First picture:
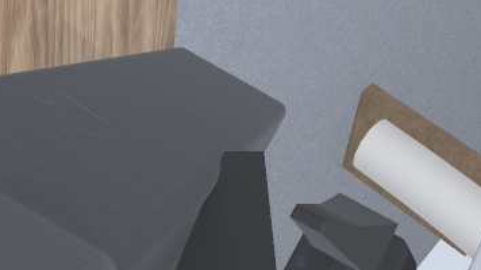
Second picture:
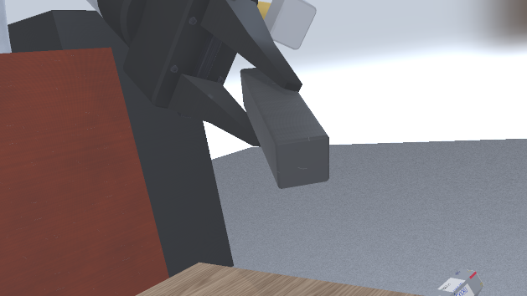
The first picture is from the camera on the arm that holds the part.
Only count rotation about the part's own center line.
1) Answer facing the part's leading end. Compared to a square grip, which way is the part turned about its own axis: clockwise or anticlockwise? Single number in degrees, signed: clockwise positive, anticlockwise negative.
-29

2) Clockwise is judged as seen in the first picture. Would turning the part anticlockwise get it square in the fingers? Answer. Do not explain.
yes

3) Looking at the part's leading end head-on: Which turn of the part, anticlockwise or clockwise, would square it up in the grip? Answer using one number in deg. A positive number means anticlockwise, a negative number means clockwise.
-29
